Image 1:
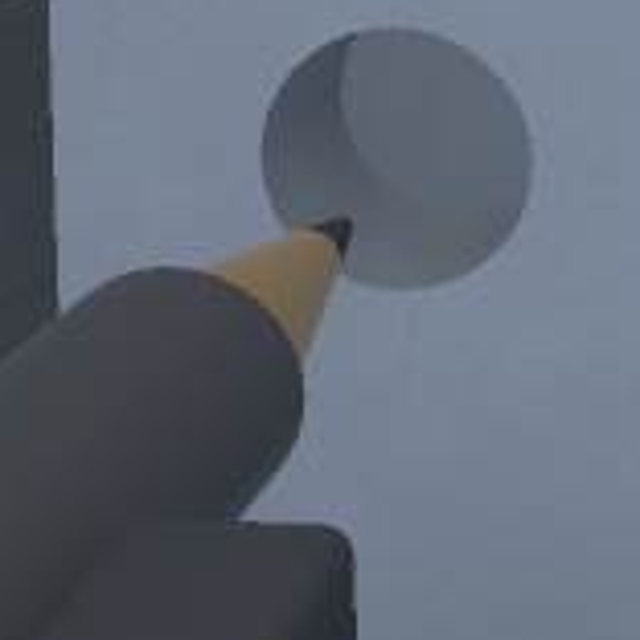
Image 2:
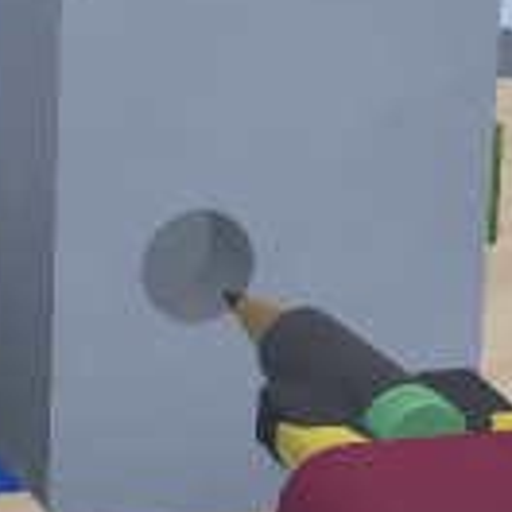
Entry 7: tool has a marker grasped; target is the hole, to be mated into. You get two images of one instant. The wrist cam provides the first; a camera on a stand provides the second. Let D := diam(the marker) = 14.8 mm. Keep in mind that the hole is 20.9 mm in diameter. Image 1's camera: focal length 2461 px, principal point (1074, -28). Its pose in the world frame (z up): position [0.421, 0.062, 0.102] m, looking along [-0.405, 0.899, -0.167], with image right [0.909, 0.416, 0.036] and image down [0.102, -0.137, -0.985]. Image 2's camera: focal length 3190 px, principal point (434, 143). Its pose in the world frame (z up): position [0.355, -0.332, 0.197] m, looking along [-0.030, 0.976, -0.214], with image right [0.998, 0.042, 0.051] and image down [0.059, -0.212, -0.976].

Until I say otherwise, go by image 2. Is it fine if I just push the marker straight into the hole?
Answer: Yes. It's lined up and straight, so guide it straight in.
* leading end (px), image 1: (343, 226)
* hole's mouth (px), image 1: (396, 160)
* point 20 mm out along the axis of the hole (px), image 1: (324, 230)
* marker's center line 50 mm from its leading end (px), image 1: (73, 491)
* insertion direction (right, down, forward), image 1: [-0.02, -0.17, 0.99]
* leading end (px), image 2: (228, 295)
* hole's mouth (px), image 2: (198, 267)
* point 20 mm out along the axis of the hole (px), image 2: (237, 296)
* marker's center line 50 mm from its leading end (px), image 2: (335, 377)
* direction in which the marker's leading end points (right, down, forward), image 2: [-0.39, -0.22, 0.89]
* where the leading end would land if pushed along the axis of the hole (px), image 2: (198, 272)
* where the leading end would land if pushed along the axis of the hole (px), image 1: (398, 171)
